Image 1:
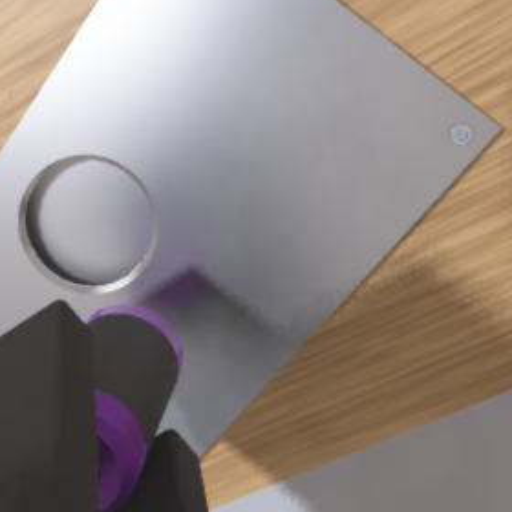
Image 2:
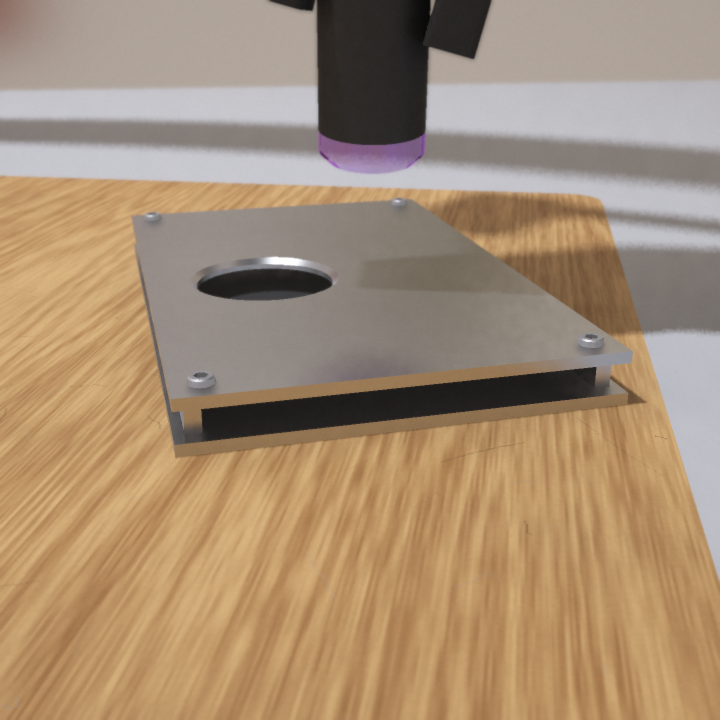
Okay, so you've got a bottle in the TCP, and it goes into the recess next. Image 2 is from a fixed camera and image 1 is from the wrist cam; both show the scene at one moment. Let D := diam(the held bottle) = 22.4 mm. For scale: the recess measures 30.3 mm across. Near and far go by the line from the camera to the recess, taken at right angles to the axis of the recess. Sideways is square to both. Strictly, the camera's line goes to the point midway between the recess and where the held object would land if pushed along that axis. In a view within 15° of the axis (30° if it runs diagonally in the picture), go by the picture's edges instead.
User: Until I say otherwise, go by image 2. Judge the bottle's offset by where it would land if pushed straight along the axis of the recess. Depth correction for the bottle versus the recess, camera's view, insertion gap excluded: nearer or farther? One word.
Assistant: farther
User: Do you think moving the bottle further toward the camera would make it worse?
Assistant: Yes
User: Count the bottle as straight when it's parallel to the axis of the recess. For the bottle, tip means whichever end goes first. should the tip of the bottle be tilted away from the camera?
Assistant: no
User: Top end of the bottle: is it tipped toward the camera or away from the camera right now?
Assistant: toward
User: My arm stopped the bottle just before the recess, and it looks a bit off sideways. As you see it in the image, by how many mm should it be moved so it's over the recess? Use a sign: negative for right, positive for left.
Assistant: +24 mm
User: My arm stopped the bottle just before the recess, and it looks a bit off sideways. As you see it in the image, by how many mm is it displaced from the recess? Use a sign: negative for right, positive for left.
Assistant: -24 mm
